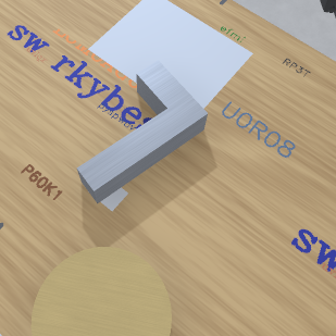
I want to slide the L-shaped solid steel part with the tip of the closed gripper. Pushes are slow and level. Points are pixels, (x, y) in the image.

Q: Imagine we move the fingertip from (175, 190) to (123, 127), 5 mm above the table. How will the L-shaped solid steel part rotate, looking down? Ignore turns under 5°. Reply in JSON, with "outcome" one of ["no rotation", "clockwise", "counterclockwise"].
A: {"outcome": "clockwise"}
